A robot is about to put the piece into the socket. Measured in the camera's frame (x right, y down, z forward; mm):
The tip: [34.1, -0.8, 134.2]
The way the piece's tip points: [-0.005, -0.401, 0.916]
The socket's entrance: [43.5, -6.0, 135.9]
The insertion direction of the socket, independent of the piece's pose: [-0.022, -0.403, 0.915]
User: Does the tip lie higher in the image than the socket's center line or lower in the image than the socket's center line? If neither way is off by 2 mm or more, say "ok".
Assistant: lower
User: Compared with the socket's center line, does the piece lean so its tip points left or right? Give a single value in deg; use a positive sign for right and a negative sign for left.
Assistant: 1
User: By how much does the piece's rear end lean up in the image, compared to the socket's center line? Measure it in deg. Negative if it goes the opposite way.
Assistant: 0
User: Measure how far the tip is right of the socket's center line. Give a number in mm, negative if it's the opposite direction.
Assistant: -9
